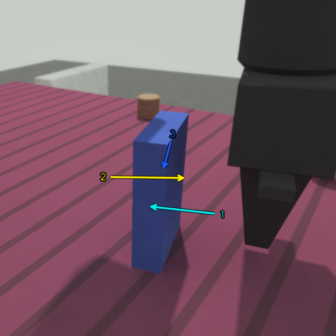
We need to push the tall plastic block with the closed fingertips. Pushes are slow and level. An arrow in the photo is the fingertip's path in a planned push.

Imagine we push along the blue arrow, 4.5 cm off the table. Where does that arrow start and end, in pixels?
From (170, 142) to (163, 167)

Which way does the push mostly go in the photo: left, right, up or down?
down

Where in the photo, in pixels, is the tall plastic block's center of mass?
(160, 189)

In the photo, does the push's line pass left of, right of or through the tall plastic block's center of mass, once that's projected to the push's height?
Through it

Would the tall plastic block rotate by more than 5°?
No.
